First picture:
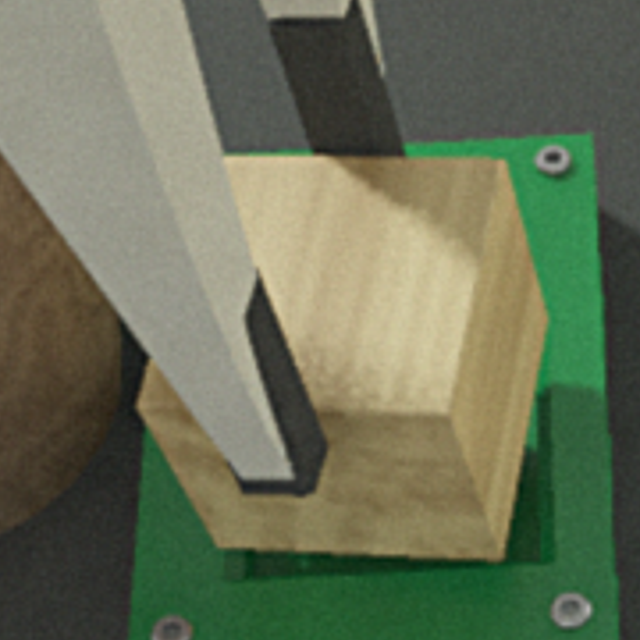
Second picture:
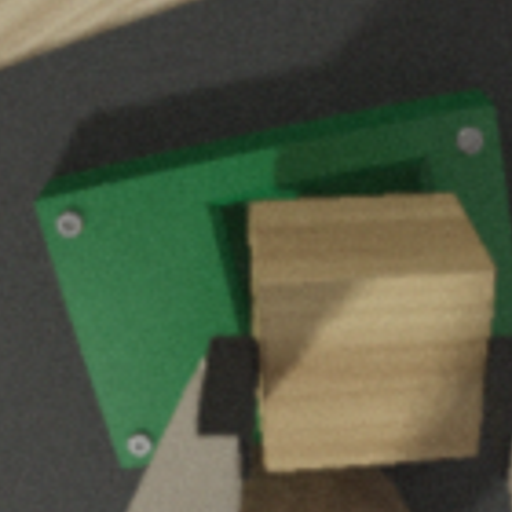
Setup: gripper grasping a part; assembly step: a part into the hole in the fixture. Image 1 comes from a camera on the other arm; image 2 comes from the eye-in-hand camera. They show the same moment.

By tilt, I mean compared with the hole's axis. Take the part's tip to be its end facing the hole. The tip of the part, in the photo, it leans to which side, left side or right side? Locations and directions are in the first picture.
right

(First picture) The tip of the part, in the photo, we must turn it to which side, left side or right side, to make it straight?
left

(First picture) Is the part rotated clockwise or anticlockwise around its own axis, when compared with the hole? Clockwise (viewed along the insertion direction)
Clockwise

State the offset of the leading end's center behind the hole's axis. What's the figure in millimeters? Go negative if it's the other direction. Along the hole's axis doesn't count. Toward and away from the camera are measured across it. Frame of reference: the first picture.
-2.0

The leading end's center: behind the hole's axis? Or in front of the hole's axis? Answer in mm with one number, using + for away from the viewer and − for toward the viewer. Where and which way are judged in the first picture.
-2.0

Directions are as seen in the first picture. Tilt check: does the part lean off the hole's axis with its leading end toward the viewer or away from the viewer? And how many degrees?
Away, 1°

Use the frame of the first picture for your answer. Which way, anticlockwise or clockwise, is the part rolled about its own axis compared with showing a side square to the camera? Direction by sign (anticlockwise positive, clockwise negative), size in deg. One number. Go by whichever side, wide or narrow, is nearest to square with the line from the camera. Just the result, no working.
-29
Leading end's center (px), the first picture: (386, 432)
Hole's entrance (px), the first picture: (390, 440)
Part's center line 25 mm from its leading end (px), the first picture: (333, 304)
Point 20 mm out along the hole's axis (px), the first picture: (367, 335)
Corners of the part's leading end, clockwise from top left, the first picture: (278, 313), (548, 320), (502, 561), (218, 548)
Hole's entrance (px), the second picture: (338, 280)
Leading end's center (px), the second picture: (351, 286)
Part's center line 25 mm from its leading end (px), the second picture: (372, 360)
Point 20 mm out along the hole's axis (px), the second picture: (346, 326)
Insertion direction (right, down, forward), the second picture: [-0.06, -0.44, 0.90]
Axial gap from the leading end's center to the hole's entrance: 4.2 mm
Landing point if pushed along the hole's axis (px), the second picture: (349, 278)
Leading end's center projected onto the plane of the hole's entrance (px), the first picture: (390, 453)
